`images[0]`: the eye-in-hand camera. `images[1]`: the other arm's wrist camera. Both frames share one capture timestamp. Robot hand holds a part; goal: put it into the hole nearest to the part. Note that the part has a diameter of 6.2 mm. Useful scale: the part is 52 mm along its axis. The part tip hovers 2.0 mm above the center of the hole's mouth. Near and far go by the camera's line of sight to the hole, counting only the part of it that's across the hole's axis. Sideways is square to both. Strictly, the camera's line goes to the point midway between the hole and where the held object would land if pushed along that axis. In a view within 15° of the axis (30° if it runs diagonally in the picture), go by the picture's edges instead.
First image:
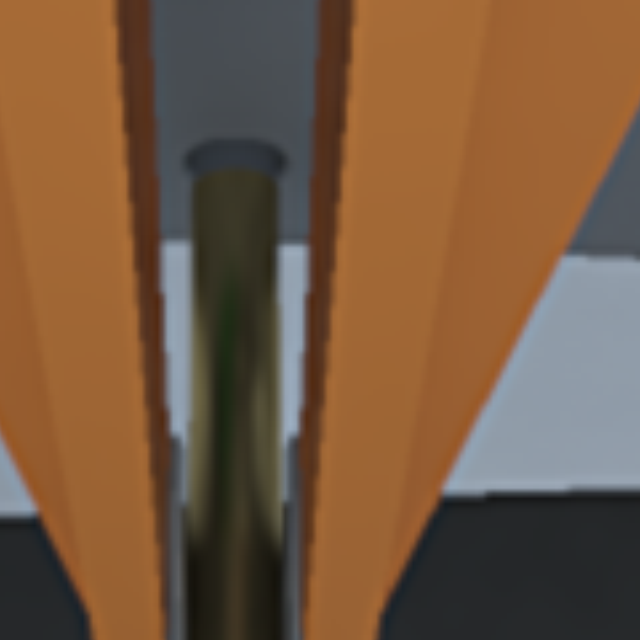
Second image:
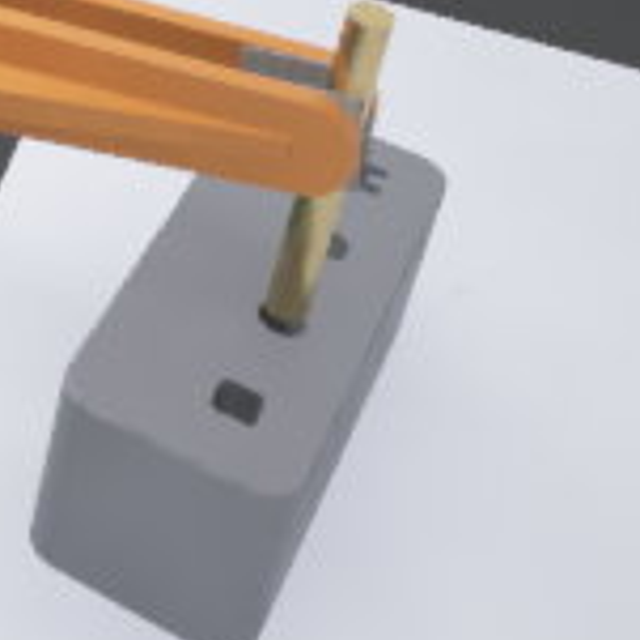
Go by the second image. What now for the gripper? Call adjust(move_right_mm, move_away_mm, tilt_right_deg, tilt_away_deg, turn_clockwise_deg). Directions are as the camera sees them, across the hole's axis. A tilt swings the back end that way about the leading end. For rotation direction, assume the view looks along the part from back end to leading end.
adjust(0.0, 0.0, 0, 0, 0)
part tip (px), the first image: [235, 190]
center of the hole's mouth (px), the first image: [235, 165]
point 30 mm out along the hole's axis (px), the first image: [235, 573]
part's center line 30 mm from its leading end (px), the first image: [234, 603]
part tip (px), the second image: [286, 307]
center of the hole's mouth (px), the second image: [283, 317]
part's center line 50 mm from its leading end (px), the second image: [367, 27]
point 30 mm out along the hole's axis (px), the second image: [331, 158]
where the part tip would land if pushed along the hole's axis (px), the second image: [283, 317]
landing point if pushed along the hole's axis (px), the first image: [235, 165]
